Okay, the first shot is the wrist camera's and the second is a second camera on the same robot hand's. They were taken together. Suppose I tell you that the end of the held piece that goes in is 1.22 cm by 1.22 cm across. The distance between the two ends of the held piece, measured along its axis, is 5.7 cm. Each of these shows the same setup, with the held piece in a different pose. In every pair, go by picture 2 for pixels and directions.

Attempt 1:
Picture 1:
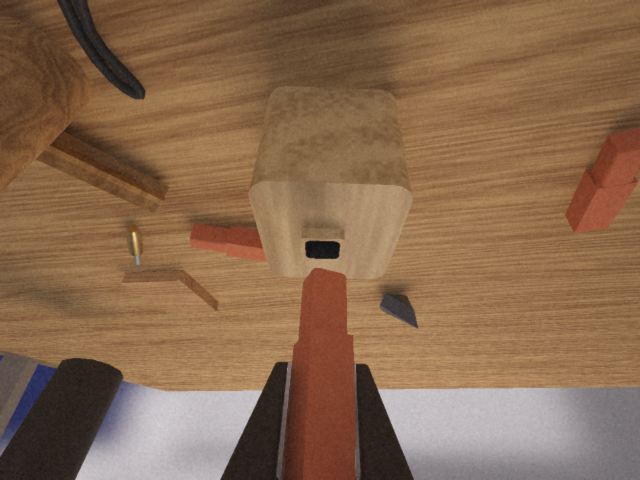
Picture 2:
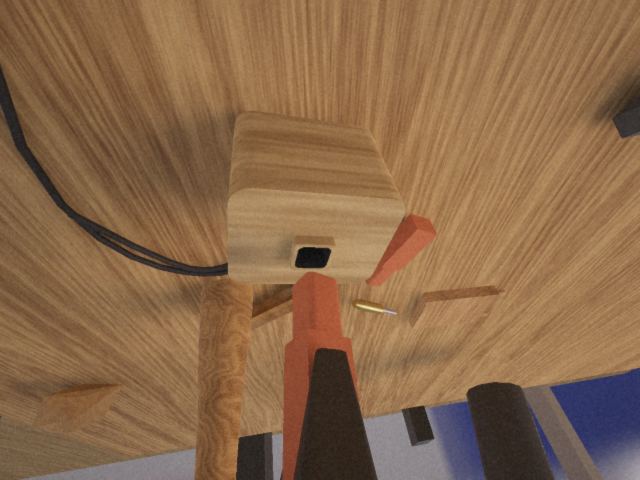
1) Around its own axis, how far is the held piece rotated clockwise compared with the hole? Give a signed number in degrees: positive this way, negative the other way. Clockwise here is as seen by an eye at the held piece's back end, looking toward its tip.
21.9
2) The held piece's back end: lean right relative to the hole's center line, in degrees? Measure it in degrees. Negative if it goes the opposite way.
-4.2
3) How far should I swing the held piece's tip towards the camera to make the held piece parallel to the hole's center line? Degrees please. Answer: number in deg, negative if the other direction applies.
1.0
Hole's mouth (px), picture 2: x=312, y=258
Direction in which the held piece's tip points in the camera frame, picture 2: [-0.08, -0.74, 0.67]
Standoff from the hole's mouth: 11.9 mm

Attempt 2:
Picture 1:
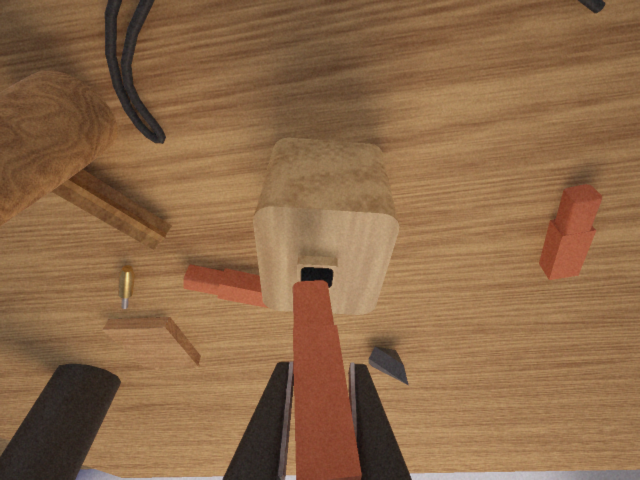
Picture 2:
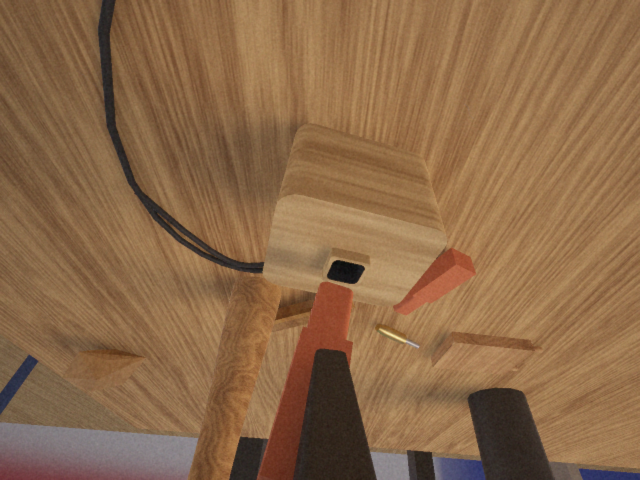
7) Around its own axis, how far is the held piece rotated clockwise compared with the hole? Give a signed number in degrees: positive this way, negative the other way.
-1.5
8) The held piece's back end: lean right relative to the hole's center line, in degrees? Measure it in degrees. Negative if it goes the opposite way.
-6.6
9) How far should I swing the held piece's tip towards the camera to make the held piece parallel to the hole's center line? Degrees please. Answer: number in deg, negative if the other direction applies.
8.6
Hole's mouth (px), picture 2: x=345, y=272
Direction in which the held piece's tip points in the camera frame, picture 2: [0.17, -0.59, 0.79]
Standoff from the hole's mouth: 9.6 mm

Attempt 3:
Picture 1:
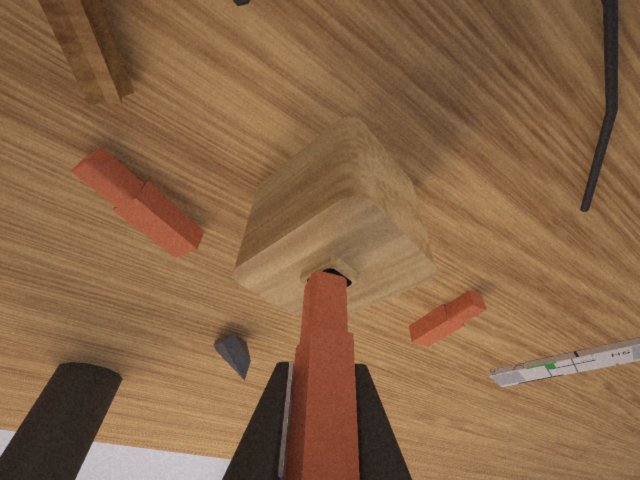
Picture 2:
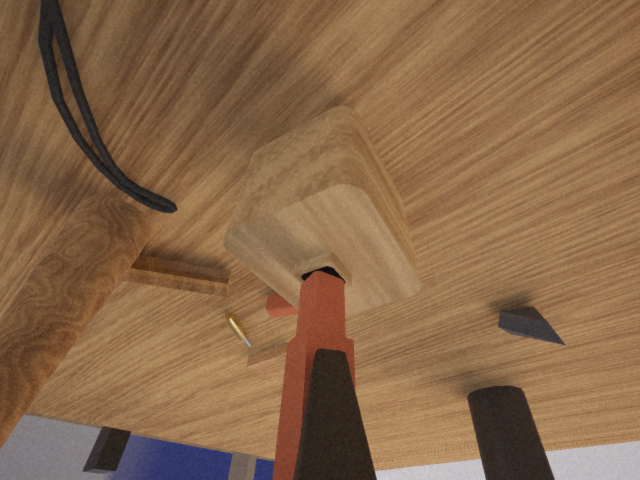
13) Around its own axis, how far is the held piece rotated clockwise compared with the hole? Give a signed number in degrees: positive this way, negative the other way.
-28.3
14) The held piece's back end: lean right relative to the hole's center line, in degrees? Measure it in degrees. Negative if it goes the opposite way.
0.0
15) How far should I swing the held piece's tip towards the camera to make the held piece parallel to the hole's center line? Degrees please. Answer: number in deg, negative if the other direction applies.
0.0
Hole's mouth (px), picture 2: x=323, y=280
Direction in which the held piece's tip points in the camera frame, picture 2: [0.01, -0.72, 0.69]
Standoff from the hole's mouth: 0.6 mm

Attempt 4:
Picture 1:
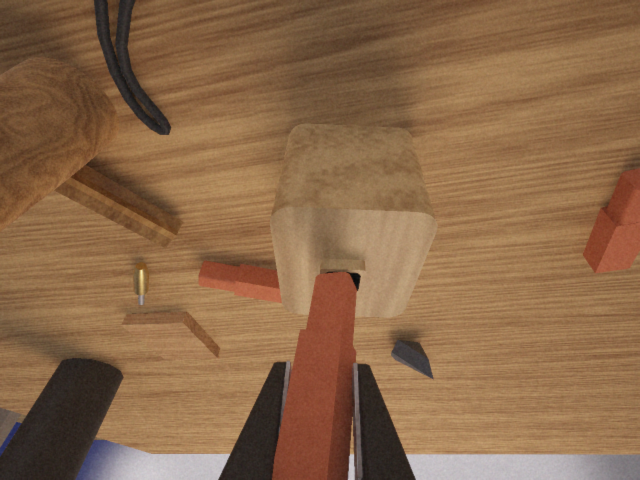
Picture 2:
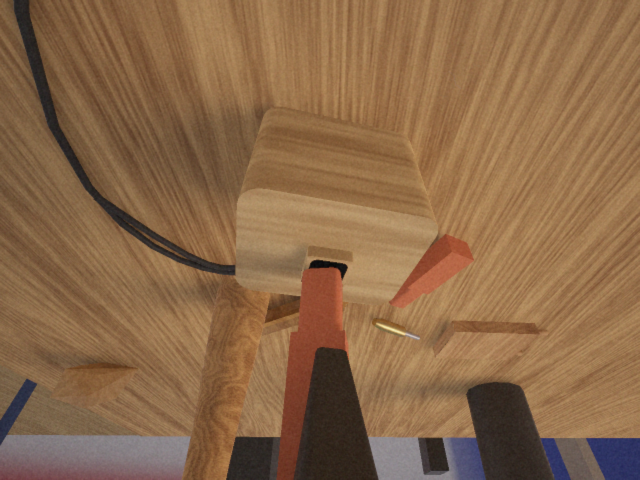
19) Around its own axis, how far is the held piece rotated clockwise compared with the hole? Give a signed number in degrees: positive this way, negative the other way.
-20.0
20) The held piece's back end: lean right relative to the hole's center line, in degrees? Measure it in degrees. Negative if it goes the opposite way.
-0.8
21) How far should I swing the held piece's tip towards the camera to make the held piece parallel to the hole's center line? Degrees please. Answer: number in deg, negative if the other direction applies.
-5.2
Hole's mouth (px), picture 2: x=326, y=272
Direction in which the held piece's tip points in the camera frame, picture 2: [0.02, -0.79, 0.61]
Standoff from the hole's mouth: 0.8 mm

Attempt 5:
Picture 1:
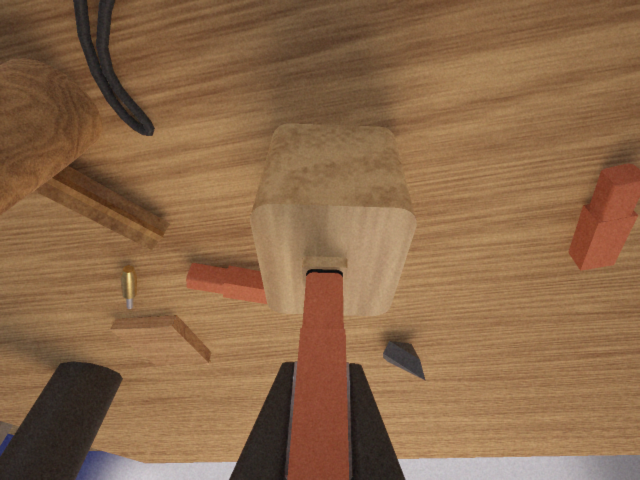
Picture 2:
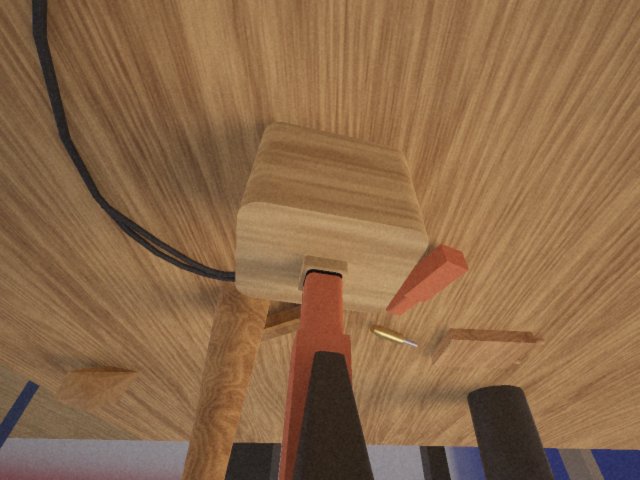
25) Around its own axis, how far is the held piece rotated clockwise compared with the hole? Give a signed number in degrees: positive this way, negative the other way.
0.0
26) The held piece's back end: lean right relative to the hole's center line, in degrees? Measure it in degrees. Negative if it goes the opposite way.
0.0
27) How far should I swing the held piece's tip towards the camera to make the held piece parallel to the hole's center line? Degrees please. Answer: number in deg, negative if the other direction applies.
0.0
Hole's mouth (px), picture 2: x=322, y=281
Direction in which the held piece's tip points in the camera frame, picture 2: [0.01, -0.72, 0.69]
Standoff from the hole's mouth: 1.2 mm
